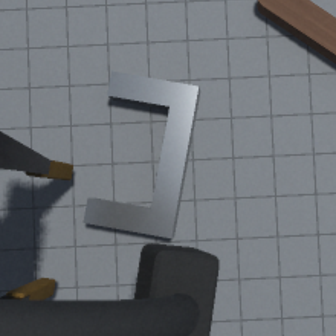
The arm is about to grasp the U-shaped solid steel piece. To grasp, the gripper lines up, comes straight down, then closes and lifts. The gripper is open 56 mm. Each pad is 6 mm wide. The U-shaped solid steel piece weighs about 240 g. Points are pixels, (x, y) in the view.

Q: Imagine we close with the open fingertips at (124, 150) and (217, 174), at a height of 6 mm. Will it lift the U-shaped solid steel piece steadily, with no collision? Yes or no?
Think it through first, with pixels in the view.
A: Way in: clear.
The fingers overlap it by 8 mm from their tips.
Width at the pads: 14 mm
Once gripped, the pads press on it head-on.
Weight: about 240 g
Center of mass: (154, 157), 12 mm horizontally from the middle of where it's gripped
The pads can hold that.
Answer: Yes
